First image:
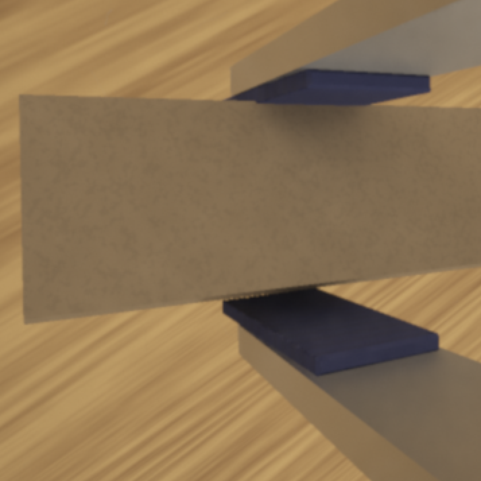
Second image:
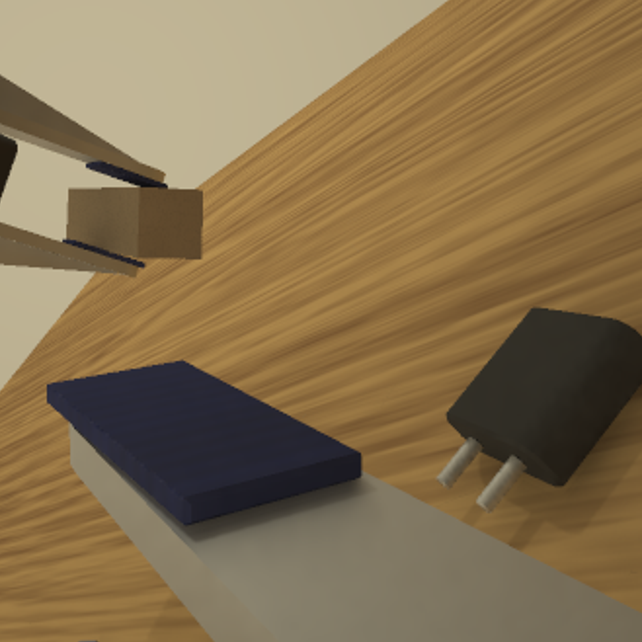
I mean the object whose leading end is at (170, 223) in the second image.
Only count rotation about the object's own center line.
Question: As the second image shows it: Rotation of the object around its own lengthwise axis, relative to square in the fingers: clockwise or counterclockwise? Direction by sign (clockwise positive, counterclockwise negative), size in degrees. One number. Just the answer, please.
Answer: -16

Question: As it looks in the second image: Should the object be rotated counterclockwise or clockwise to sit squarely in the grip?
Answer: Clockwise

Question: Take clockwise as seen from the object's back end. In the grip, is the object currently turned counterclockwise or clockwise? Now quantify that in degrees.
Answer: Clockwise, 16 deg
